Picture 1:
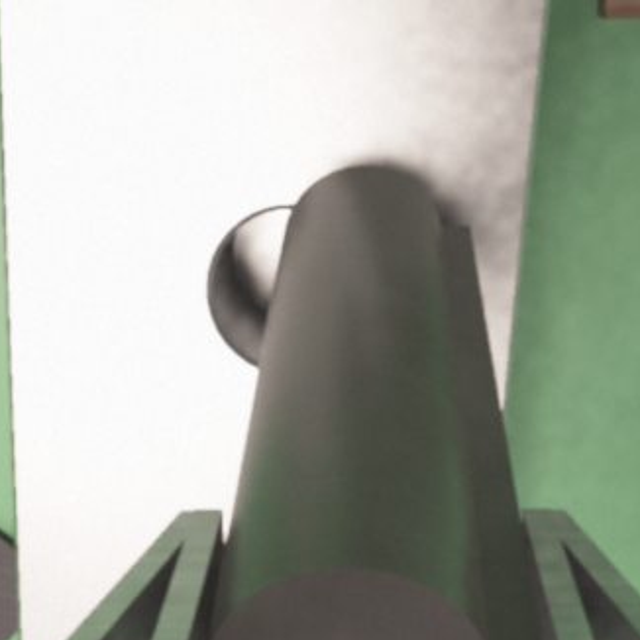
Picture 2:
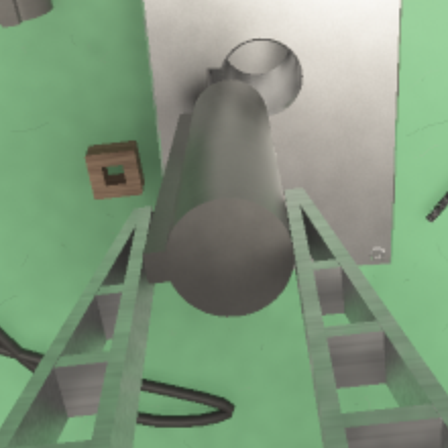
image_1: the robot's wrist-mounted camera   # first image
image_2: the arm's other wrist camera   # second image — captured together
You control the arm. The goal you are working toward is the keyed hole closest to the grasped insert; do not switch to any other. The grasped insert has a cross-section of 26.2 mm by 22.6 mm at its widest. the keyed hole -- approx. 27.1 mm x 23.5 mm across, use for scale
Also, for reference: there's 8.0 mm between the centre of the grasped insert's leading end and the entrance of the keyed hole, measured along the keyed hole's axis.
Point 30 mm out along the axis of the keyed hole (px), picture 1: (279,335)
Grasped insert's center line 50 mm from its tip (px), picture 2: (230,165)
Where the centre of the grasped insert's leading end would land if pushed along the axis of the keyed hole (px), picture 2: (229,106)
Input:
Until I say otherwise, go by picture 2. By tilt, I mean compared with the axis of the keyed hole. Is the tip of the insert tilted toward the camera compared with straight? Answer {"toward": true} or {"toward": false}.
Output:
{"toward": false}
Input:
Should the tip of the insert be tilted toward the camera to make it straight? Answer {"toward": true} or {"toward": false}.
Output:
{"toward": true}
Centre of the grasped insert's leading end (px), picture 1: (362,246)
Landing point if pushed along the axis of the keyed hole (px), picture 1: (363,238)
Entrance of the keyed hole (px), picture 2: (261,78)
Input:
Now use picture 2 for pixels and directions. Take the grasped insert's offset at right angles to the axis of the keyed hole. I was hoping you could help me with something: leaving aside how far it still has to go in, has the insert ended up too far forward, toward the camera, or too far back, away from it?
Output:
back
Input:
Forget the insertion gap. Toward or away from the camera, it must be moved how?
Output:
Toward the camera
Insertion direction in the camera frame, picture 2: [0.00, -0.48, 0.88]
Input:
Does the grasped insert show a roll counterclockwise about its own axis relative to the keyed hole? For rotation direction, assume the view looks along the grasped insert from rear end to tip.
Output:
Yes
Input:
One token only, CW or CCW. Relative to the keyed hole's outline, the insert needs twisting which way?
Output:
CW
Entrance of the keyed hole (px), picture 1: (291,292)
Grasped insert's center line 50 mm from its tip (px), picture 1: (358,393)
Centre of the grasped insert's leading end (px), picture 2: (230,117)
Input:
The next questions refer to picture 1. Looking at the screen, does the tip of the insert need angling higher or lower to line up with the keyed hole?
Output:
Lower
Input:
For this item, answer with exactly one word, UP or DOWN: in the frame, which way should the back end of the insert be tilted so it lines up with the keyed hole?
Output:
UP
